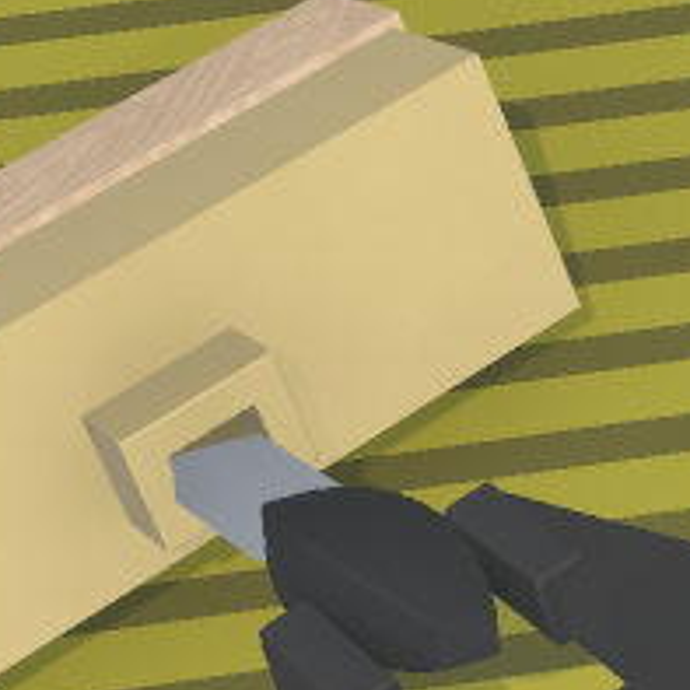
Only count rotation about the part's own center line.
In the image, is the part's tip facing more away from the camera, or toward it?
Away
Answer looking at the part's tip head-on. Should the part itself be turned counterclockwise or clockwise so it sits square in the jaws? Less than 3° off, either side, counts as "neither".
Clockwise
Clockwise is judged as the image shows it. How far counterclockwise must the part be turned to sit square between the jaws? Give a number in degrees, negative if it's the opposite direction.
+18
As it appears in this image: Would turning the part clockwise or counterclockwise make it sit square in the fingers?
Counterclockwise
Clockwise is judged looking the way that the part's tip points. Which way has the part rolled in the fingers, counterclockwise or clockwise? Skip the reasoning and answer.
Clockwise
